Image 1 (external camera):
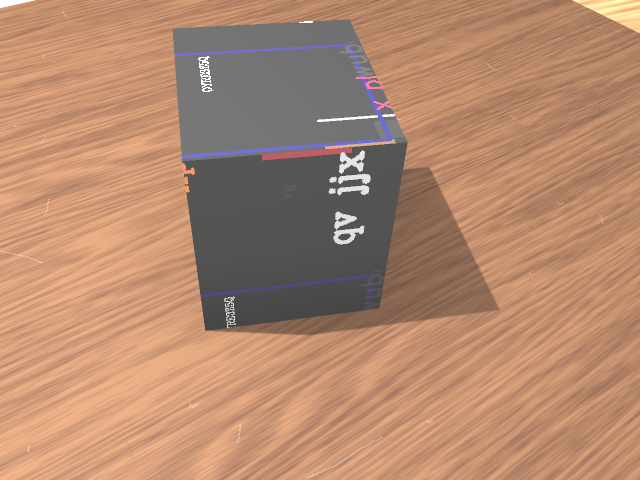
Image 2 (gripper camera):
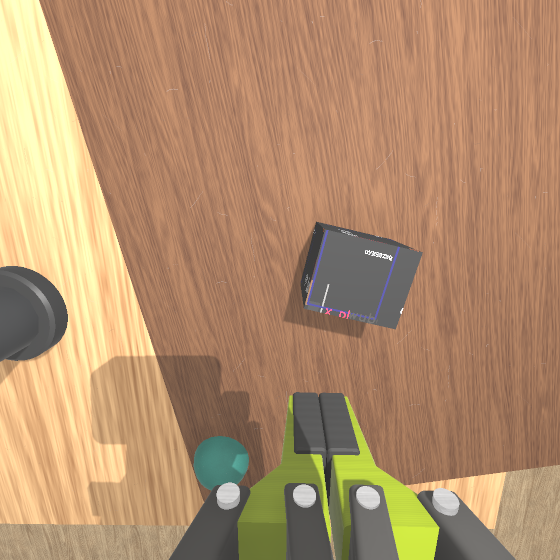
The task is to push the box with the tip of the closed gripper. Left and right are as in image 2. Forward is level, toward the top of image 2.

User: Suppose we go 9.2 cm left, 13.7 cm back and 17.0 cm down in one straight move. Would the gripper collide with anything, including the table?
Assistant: No.
